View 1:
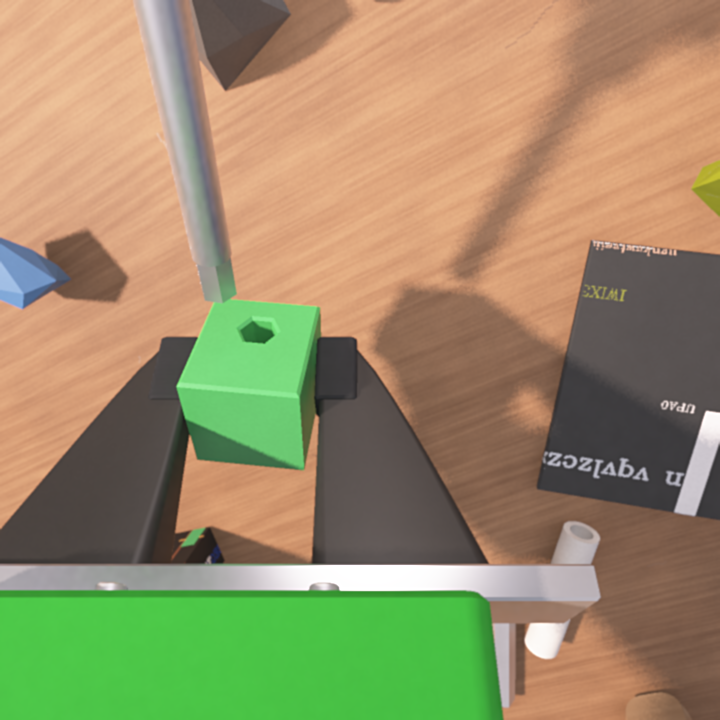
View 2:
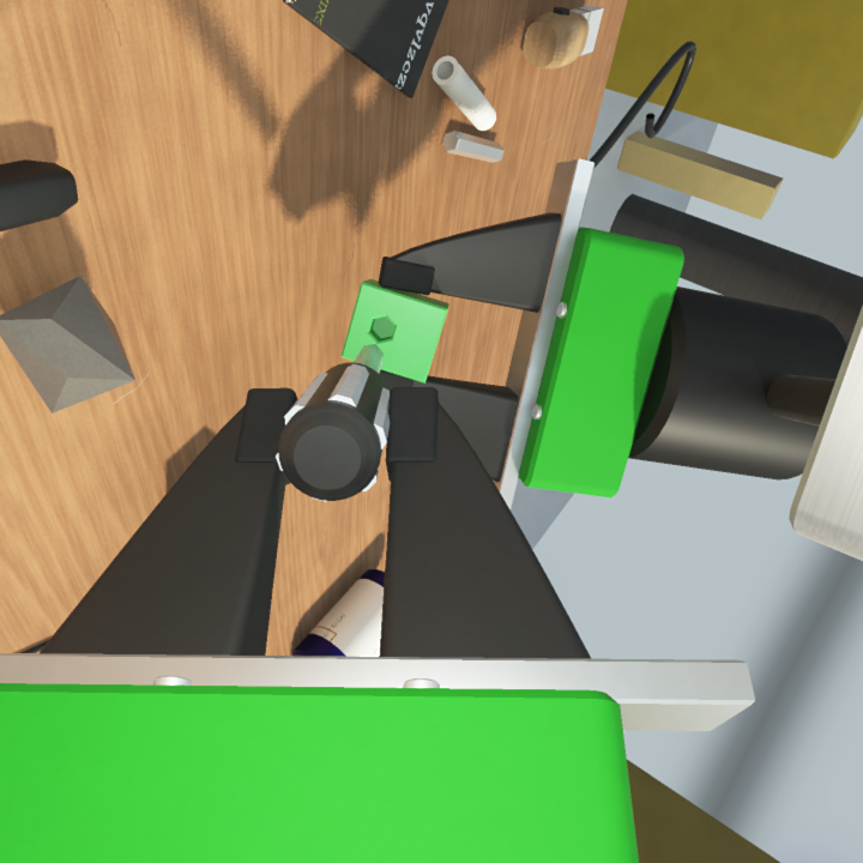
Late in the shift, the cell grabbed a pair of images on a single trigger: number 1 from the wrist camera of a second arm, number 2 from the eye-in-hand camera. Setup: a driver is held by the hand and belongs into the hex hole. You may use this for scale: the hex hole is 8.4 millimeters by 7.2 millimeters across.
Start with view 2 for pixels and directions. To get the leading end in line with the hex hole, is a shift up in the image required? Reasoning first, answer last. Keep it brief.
Leading end at [371, 355], hex hole at [381, 329]
Gap along the axis ≈ 9.1 mm
Pushed straight in, it lands at [375, 351]
Its miss has a component of 22.0 px down in the image
Scale that way ≈ 3.18 px/mm
Offset = 22.0 / 3.18 = 6.9 mm
Final answer: Yes

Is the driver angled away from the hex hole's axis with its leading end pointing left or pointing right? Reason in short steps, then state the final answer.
Leading end at [371, 355]
50 mm back along its center line: [357, 387]
If it were straight, that would be at [346, 385]
The difference has a component of 10.8 px right
At about 4.22 px/mm, that's 10.8 / 4.22 = 2.6 mm
Its tail end leans asin(2.6 / 50) = 3° that way, so its leading end points left
Final answer: Left

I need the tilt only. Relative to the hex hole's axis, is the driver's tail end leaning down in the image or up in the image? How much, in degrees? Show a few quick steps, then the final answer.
Leading end at [371, 355]
50 mm back along its center line: [357, 387]
If it were straight, that would be at [346, 385]
The difference has a component of 2.6 px down in the image
At about 4.18 px/mm, that's 2.6 / 4.18 = 0.6 mm
Its tail end leans asin(0.6 / 50) = 1° that way, so its leading end points up in the image
Final answer: Down, 1 degree

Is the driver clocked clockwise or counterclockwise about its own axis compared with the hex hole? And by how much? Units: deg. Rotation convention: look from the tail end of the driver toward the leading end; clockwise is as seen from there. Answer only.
Clockwise, 5 degrees
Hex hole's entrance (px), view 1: [258, 329]
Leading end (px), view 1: [219, 293]
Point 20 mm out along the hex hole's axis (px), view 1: [248, 252]
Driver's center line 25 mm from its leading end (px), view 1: [198, 186]
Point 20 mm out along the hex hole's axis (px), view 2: [374, 336]
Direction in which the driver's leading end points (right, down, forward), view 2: [-0.01, -0.25, 0.97]
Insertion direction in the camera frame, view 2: [0.04, -0.24, 0.97]
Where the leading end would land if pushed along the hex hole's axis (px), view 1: [225, 326]
